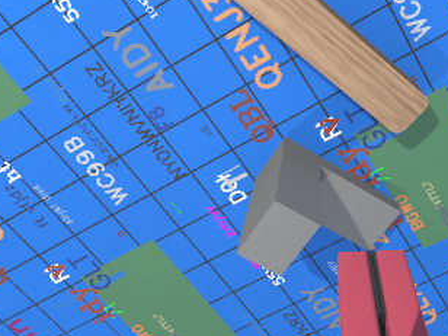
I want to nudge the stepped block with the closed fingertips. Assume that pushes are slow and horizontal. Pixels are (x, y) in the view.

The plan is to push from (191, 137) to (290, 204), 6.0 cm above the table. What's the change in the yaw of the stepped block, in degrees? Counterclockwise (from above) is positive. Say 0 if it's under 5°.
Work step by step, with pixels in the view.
In the view, it goes mostly right.
The center of mass is at (301, 200). Projected to the push's height, it's at (299, 241).
The push's line passes above the center of mass.
Pushing right, above the center of mass, turns it clockwise.
Answer: -18
